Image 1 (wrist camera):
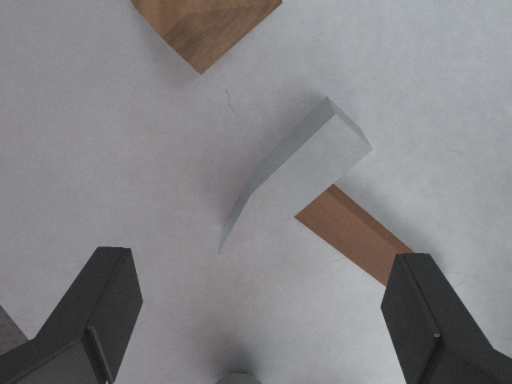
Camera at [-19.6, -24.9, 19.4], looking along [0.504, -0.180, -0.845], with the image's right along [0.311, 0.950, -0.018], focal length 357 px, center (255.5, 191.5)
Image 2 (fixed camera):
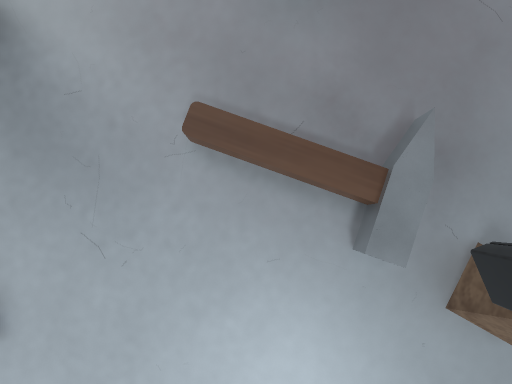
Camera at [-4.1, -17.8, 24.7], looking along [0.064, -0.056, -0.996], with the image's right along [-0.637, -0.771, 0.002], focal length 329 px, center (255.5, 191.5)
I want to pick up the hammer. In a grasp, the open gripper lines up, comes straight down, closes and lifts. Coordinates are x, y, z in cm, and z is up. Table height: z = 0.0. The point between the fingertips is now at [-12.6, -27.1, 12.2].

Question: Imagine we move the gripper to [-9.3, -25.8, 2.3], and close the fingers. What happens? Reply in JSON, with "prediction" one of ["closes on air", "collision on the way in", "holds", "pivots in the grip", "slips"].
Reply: {"prediction": "holds"}

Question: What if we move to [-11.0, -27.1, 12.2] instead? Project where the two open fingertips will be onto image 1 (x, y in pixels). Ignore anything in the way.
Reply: [162, 311] and [393, 317]

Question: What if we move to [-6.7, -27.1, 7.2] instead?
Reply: [226, 283] and [371, 286]
